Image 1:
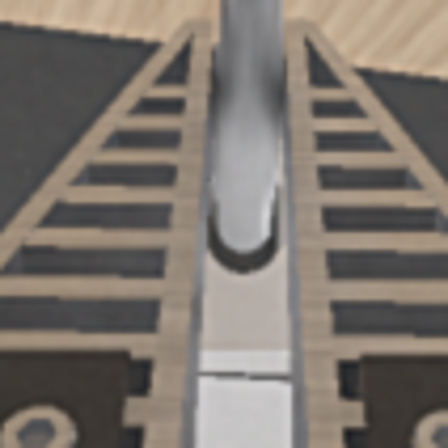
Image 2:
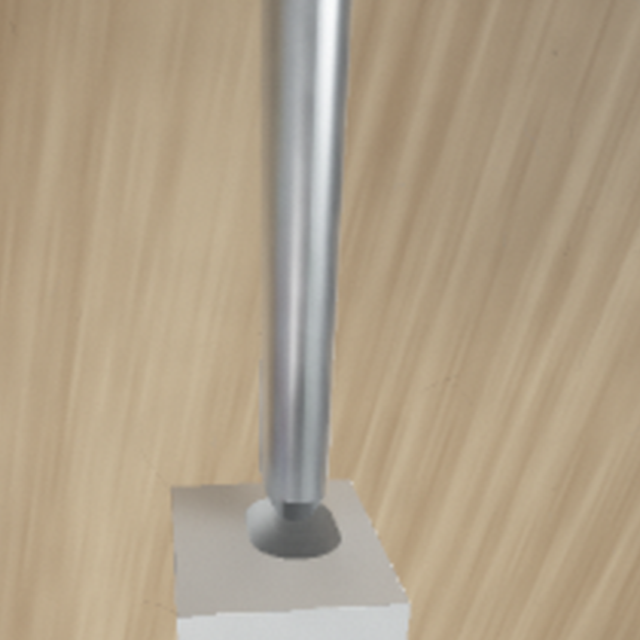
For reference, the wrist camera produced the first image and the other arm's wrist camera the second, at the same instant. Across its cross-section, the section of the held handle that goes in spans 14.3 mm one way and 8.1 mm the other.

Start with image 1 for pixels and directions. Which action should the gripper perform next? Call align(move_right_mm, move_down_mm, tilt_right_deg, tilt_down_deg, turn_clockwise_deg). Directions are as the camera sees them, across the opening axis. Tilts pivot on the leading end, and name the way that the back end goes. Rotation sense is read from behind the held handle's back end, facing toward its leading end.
align(0.0, 0.3, 0, 0, 0)
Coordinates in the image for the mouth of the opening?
(244, 216)
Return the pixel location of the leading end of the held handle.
(244, 210)
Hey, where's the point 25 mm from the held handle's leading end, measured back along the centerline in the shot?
(245, 172)
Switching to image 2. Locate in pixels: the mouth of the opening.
(291, 525)
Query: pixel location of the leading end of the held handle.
(292, 506)
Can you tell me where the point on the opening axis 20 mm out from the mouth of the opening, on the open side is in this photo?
(295, 380)
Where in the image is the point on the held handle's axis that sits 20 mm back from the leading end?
(295, 357)
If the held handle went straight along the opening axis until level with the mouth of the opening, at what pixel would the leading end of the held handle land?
(291, 524)
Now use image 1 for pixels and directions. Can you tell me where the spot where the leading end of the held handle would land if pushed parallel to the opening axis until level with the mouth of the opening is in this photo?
(244, 214)
